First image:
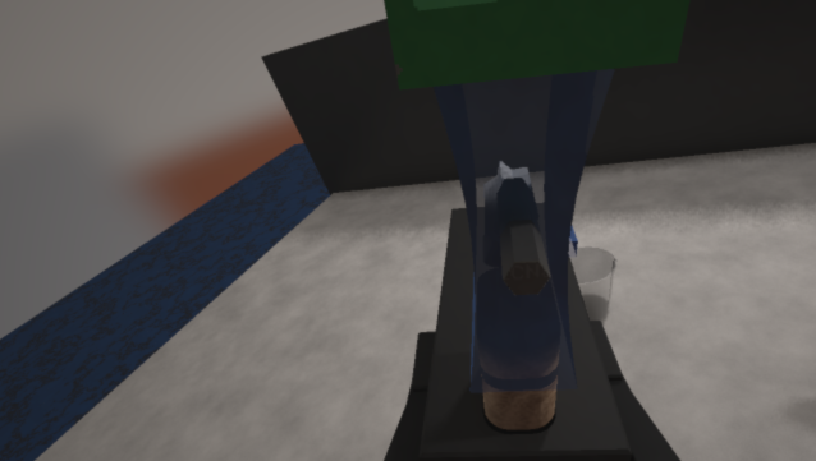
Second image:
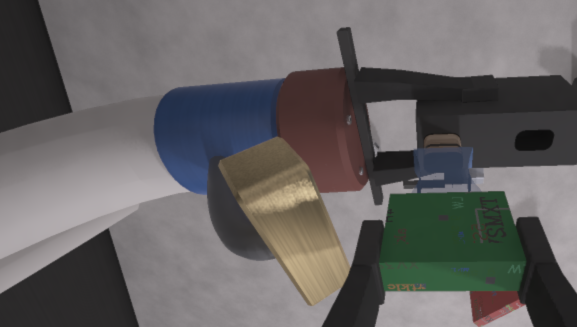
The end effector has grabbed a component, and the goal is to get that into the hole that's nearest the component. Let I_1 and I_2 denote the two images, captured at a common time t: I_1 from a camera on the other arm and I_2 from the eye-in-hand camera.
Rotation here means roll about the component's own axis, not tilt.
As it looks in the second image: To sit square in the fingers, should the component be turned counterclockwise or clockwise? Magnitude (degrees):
0°
